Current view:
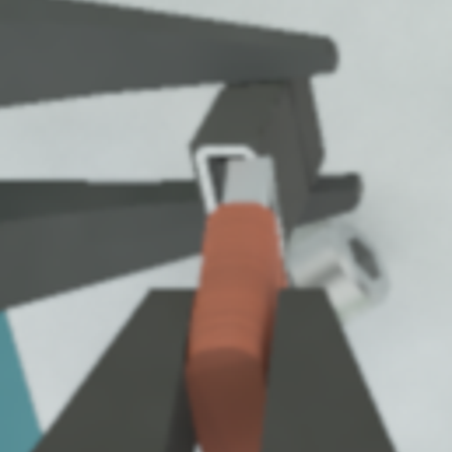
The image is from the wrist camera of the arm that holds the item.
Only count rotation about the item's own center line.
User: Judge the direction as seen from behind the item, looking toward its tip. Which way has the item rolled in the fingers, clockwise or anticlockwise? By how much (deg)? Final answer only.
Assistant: 4.3 degrees anticlockwise

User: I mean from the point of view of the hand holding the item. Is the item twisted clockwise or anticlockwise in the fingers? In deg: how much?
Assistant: 4.3 degrees anticlockwise

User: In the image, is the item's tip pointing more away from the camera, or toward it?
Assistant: away
